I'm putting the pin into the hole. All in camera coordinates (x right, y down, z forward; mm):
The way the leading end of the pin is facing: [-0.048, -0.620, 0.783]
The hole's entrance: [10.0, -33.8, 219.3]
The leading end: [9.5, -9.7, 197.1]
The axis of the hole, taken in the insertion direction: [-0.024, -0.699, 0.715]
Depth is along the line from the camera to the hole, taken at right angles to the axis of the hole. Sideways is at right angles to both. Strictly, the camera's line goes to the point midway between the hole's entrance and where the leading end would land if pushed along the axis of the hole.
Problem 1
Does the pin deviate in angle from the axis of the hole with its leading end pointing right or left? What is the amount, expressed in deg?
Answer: Left, 2 degrees
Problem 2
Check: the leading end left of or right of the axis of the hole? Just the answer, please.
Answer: Left
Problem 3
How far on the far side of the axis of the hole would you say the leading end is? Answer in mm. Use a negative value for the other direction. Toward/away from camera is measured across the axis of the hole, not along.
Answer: 1.6
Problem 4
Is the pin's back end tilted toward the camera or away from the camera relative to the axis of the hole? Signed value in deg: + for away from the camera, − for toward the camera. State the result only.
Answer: -6
